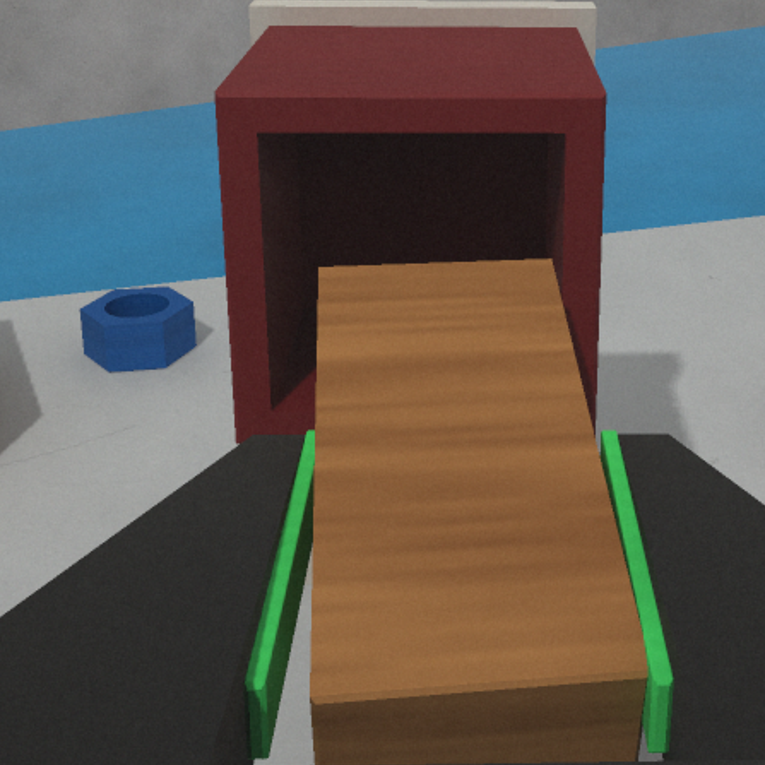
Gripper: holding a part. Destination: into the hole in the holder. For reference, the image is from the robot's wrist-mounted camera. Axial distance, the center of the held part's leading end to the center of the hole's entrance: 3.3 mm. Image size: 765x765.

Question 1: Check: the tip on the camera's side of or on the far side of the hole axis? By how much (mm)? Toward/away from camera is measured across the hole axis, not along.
5.4 mm to the far side
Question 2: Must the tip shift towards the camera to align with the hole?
yes
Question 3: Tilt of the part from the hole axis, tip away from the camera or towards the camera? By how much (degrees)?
14 degrees towards
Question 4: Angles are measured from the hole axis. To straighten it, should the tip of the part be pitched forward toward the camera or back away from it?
The tip should be pitched back away from the camera.
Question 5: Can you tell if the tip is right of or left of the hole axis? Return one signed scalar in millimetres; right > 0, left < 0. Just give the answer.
2.3
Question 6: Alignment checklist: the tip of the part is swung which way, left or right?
left
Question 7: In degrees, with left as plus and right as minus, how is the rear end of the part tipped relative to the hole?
-6°
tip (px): (435, 351)
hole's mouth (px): (414, 276)
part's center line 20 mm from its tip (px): (453, 525)
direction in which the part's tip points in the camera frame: [-0.13, -0.53, 0.84]
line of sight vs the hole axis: 21 degrees
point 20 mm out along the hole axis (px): (403, 377)
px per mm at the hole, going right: 11.5
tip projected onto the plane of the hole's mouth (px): (436, 335)
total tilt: 16 degrees
